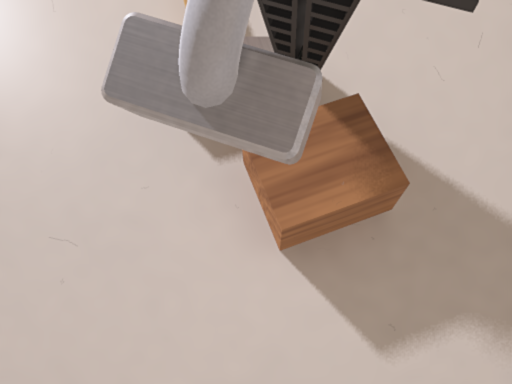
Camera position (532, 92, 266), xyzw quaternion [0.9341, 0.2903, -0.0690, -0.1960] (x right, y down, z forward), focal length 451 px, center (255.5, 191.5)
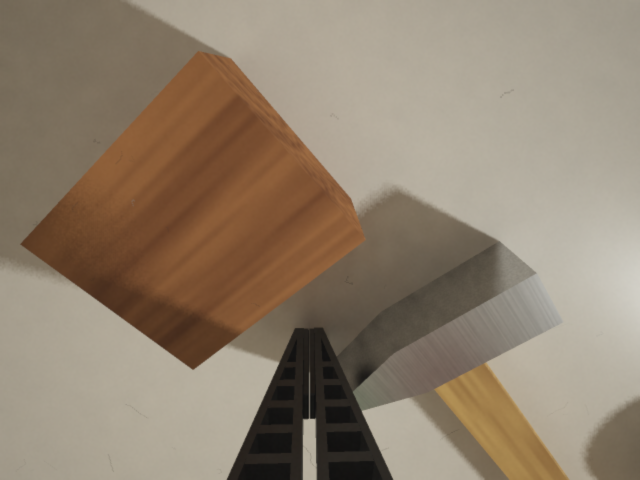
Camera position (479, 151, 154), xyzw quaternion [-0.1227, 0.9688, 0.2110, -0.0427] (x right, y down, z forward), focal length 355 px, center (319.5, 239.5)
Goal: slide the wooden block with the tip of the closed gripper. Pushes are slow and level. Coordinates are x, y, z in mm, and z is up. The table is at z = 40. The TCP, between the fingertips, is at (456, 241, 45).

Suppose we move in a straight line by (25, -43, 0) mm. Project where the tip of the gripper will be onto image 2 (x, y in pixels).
(268, 226)

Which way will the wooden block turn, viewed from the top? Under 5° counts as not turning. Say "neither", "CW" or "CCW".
CCW

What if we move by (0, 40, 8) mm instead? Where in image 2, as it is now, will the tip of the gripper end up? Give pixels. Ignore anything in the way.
(285, 426)
